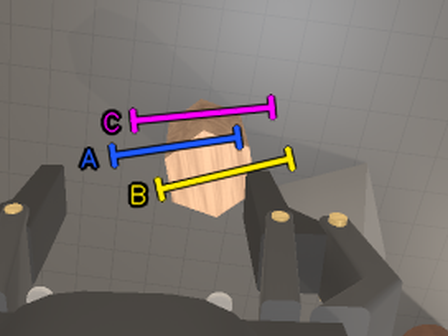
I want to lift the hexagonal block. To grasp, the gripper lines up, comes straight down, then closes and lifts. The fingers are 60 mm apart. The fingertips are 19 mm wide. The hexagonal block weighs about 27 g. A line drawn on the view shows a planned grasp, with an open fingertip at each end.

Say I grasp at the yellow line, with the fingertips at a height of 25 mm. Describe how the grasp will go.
It's held firmly, and lifts cleanly.
